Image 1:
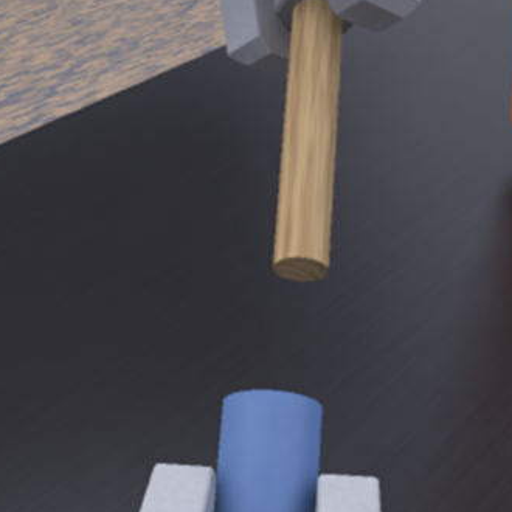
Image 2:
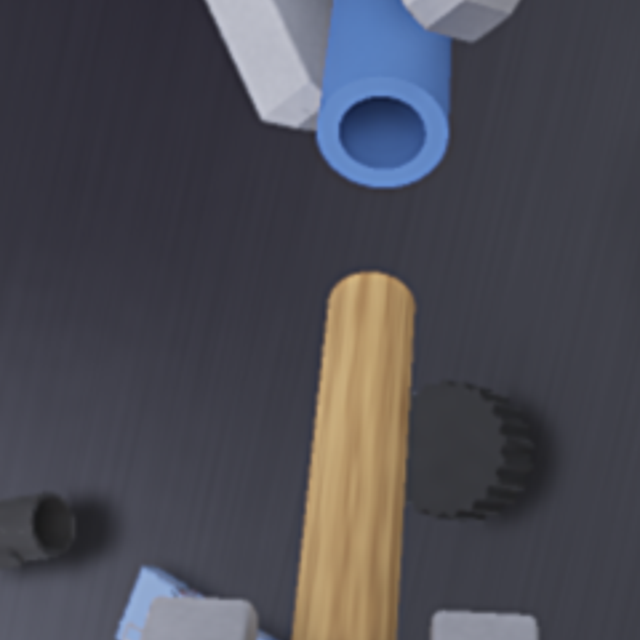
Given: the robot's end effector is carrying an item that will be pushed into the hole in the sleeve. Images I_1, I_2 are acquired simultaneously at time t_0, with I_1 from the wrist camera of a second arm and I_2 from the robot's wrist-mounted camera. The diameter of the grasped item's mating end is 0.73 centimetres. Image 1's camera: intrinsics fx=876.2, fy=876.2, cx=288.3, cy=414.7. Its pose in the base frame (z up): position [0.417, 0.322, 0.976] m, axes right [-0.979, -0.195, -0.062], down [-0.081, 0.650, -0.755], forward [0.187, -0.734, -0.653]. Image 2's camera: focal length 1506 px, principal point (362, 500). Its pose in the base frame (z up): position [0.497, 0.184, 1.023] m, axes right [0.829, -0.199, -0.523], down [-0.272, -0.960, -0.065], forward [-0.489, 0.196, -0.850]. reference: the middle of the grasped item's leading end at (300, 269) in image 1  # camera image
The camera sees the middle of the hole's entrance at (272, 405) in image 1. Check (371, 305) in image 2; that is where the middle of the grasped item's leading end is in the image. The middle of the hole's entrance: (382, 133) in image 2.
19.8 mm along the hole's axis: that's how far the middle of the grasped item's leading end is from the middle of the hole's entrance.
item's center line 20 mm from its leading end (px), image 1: (309, 137)
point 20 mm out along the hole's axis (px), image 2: (369, 275)
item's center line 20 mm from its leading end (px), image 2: (357, 480)
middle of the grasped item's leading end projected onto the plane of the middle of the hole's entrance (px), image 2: (383, 165)
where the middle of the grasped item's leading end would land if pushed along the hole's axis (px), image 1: (290, 412)

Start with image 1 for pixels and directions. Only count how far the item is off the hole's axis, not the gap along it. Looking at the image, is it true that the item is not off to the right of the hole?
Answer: No

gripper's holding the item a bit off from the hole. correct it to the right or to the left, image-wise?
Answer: to the left

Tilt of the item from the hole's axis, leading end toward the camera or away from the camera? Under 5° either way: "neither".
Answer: neither

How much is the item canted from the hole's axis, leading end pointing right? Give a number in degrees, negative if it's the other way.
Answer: 0

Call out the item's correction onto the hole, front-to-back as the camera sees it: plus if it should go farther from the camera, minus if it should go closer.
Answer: -2.6 mm
